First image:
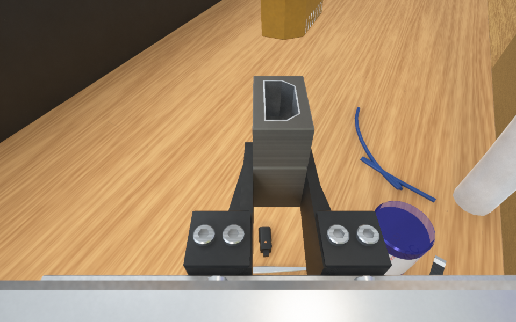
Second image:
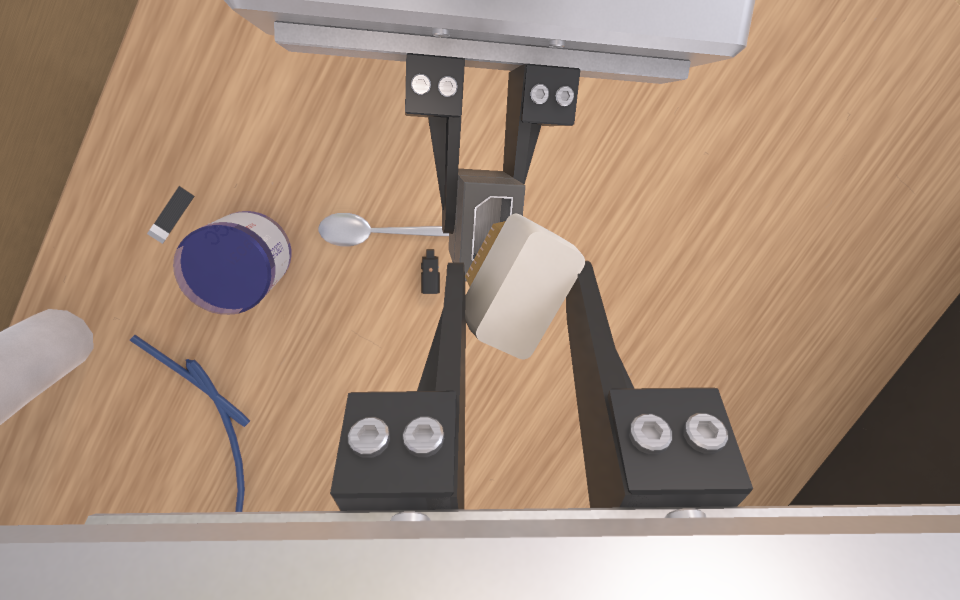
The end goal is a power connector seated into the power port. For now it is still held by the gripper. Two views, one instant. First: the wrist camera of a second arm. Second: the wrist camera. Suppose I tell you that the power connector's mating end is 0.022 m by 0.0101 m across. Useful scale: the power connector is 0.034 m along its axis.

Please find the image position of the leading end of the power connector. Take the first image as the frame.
(295, 22)
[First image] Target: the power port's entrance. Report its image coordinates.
(280, 99)
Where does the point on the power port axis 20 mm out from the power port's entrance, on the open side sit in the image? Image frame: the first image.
(284, 38)
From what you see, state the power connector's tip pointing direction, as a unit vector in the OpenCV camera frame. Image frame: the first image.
[0.05, 0.66, 0.75]
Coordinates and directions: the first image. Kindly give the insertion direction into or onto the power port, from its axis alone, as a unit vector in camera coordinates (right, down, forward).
[0.00, 0.69, 0.73]
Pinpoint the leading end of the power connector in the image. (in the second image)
(495, 258)
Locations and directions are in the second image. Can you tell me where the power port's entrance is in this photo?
(491, 234)
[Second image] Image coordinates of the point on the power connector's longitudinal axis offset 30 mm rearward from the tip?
(525, 292)
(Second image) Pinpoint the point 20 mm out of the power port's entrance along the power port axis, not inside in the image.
(502, 250)
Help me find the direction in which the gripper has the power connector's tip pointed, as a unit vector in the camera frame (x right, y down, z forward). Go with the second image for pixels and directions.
[-0.18, -0.31, 0.93]
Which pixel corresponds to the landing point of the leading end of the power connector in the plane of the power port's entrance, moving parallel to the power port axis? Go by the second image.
(482, 237)
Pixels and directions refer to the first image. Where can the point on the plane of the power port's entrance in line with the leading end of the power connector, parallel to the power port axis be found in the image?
(288, 97)
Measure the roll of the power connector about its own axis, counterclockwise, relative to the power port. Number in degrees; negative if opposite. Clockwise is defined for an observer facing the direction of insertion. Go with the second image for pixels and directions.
-25
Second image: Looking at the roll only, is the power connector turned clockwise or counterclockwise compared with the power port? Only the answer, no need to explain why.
Clockwise
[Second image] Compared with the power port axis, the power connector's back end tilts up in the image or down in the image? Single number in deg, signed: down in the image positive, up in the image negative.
-2
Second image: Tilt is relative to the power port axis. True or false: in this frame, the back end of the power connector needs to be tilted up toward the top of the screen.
False
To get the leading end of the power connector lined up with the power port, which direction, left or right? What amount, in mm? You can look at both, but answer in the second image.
Right, 2.7 mm
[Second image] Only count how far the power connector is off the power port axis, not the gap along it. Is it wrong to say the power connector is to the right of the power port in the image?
Yes
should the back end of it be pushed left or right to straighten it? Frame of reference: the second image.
left
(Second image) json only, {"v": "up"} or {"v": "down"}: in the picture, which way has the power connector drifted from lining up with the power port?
{"v": "down"}
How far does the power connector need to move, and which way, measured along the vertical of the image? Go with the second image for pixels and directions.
0.9 mm toward the top
